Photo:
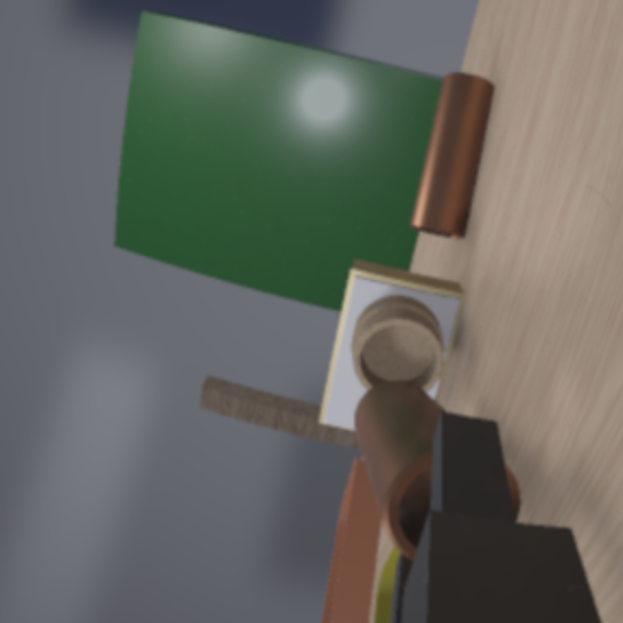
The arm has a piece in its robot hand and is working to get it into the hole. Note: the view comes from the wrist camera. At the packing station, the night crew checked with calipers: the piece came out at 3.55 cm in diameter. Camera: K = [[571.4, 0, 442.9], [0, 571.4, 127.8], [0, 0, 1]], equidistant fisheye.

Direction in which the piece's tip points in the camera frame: [-0.22, 0.26, 0.94]
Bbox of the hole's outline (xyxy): [359, 325, 436, 395]
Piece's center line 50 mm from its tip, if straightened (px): [398, 482]
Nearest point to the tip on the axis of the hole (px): [399, 398]
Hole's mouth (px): [398, 361]
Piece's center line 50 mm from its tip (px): [417, 453]
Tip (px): [396, 420]
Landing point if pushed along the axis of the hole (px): [395, 380]
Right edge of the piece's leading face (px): [437, 417]
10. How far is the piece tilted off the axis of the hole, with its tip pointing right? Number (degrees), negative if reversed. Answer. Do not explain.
-8
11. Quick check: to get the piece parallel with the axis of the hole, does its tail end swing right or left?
Left
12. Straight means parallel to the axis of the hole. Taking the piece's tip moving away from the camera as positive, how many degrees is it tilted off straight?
13°
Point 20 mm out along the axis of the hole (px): [398, 376]
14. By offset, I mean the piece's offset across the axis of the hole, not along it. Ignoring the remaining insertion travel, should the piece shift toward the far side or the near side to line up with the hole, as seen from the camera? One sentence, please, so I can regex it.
It should shift toward the near side.
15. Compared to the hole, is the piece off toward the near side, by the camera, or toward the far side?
Toward the far side, 10.5 mm.
